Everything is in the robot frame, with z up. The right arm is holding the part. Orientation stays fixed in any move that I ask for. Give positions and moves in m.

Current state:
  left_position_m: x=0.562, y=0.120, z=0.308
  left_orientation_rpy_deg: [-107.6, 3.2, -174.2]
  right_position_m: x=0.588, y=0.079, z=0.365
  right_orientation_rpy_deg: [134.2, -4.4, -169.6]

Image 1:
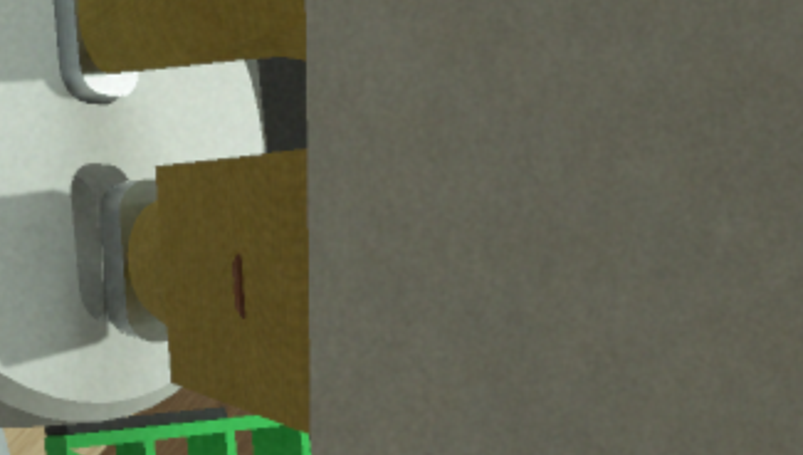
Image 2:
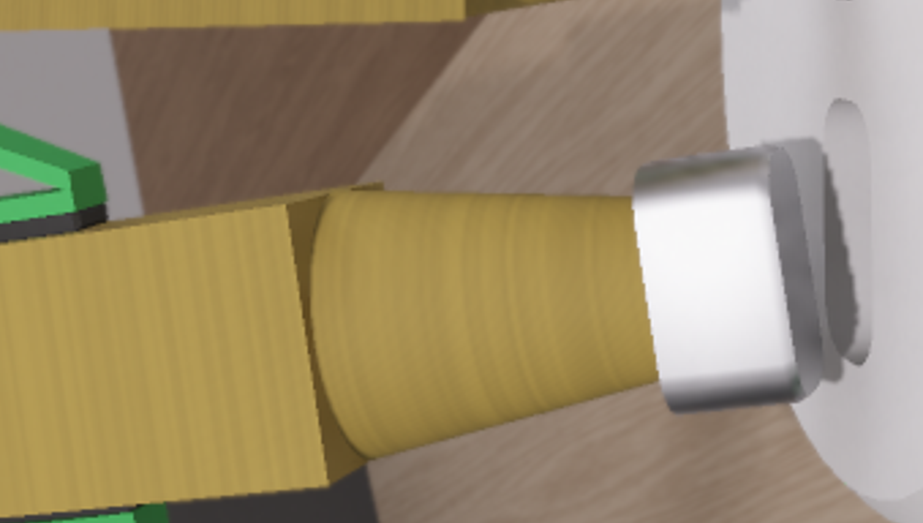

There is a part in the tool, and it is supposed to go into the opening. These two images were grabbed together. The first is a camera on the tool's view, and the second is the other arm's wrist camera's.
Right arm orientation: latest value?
[134.2, -4.4, -169.6]
